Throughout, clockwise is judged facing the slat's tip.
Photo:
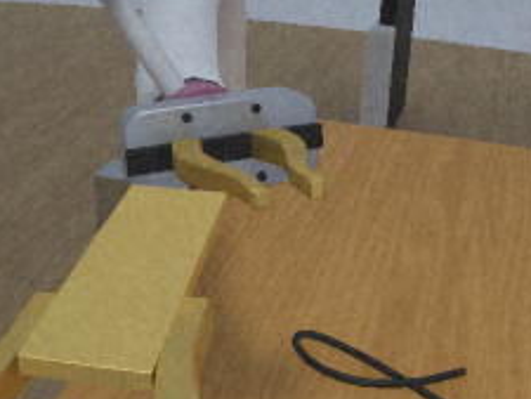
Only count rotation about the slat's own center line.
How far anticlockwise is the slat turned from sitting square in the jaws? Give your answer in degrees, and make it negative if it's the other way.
+5
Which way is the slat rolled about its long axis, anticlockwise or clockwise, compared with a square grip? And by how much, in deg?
5° anticlockwise
